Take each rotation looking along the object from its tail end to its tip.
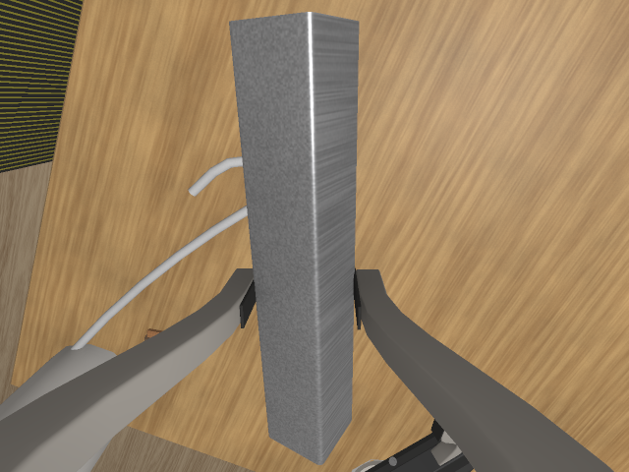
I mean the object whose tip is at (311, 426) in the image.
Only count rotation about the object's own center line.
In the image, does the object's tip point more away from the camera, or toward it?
Away
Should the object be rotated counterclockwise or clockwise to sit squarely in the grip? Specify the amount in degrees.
30° counterclockwise
